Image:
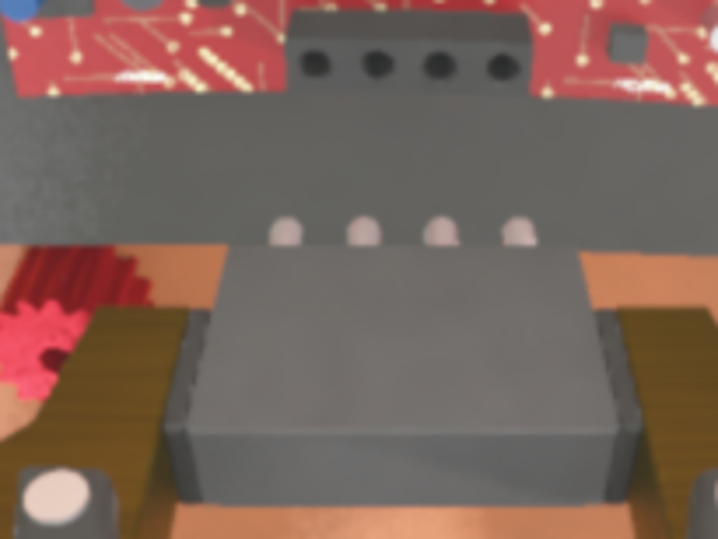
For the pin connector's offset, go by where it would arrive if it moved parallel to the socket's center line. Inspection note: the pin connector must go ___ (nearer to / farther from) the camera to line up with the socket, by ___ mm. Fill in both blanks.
Nearer to, 2.8 mm
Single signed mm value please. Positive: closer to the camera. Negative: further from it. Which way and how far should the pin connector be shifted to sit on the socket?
2.8
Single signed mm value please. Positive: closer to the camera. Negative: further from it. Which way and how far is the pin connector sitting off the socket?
-2.8
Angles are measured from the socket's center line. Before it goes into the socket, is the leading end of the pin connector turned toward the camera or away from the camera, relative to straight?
away
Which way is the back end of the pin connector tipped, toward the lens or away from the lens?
Toward the lens
